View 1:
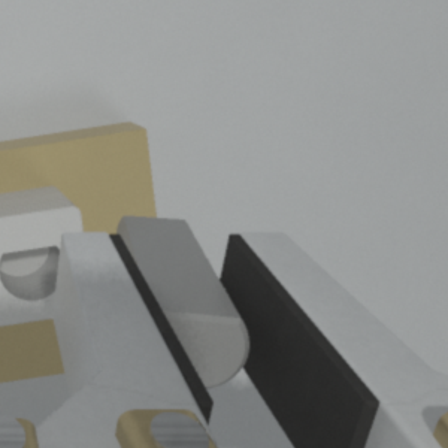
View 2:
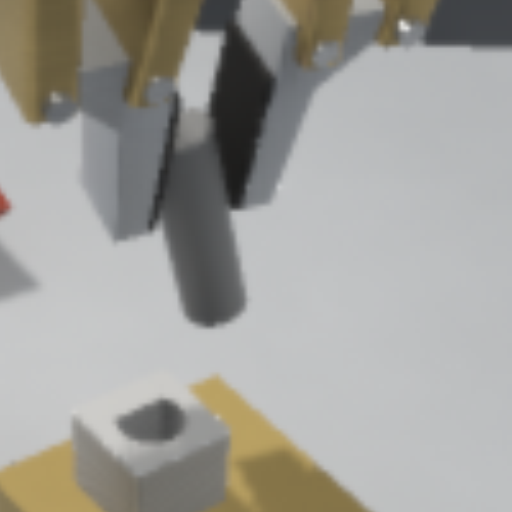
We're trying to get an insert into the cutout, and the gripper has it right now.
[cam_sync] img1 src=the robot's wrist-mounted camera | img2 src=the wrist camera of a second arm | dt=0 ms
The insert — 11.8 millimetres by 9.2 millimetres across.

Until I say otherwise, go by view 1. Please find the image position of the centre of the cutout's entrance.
[32, 268]

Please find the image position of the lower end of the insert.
[152, 235]

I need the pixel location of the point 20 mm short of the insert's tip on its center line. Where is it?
[170, 281]

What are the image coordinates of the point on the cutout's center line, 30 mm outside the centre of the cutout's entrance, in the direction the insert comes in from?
[75, 342]

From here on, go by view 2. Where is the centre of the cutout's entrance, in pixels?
[151, 419]

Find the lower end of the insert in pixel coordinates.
[215, 305]

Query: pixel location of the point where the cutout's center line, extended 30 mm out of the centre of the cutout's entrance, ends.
[154, 278]

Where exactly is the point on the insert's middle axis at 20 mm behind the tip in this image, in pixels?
[195, 219]

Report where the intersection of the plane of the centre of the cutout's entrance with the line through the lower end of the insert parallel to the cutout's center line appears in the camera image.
[211, 360]

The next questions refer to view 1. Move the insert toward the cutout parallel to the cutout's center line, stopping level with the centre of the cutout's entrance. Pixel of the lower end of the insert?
[127, 215]

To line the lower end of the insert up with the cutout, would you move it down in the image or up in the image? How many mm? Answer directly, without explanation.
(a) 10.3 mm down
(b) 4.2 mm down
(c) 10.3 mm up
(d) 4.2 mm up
a

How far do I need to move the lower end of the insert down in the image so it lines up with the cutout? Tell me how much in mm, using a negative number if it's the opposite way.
10.3

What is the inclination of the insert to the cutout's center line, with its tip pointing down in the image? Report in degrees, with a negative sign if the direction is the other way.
-1

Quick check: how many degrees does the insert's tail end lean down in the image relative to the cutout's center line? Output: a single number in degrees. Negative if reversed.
1

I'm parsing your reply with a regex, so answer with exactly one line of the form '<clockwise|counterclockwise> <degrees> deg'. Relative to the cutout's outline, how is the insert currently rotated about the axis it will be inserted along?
clockwise 9 deg

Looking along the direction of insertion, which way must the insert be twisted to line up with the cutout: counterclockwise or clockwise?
counterclockwise

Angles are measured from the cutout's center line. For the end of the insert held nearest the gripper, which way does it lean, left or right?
left

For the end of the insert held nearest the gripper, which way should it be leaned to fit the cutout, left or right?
right
